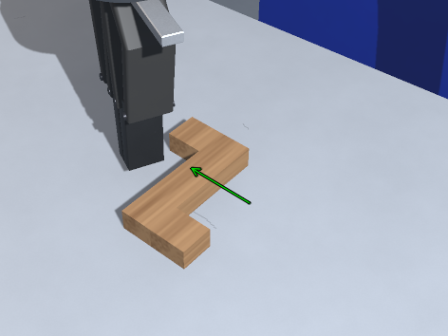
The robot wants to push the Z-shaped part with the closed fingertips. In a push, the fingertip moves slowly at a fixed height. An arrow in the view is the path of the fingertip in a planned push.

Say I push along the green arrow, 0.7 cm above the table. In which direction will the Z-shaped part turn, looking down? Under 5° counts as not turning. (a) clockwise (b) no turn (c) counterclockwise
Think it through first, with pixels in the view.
The push goes from (249, 202) to (191, 168).
In the view, it goes mostly left.
The center of mass is at (188, 186).
The push's line passes above the center of mass.
Pushing left, above the center of mass, turns it counterclockwise.
Answer: c
